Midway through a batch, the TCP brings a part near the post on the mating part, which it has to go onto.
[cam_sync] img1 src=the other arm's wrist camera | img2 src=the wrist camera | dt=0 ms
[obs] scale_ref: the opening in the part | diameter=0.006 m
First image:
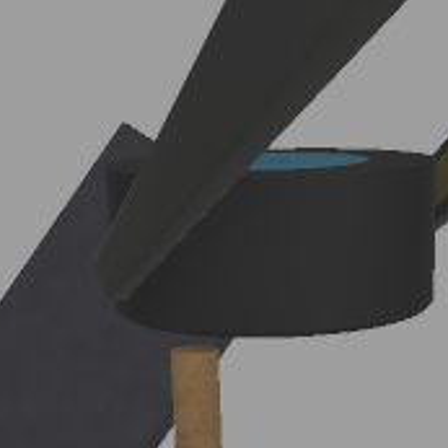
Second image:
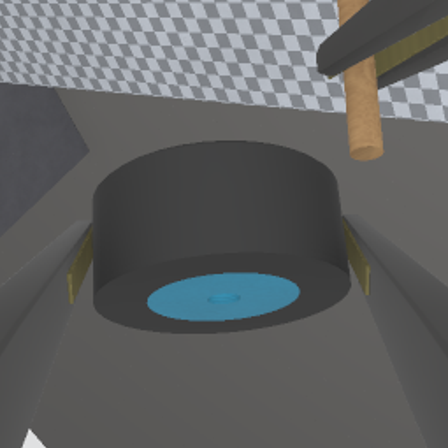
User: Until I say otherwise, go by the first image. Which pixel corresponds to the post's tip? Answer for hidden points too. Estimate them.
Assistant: (194, 349)
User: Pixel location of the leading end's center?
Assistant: (274, 303)
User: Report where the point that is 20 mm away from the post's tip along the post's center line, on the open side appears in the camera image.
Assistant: (186, 178)
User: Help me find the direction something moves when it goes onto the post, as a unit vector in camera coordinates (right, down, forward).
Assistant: [0.02, 0.96, 0.29]
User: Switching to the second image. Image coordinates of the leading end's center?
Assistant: (216, 197)
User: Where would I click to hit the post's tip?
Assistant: (366, 153)
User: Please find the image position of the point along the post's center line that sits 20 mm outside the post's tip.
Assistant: (376, 264)
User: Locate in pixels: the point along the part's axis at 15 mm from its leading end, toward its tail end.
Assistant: (222, 273)
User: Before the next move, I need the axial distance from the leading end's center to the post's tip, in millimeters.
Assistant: 2 mm
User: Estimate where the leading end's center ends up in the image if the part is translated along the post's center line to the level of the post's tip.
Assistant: (216, 189)
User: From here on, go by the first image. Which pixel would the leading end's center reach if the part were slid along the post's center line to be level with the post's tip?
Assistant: (275, 315)
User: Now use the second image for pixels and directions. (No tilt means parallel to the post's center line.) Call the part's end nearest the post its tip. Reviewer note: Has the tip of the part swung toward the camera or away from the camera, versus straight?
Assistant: The tip has swung 2° away from the camera.
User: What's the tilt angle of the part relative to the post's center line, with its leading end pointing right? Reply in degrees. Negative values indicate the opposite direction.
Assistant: -3
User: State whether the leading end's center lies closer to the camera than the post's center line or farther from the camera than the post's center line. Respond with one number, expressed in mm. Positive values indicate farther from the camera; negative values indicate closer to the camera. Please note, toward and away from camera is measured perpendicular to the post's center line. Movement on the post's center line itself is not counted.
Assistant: 12
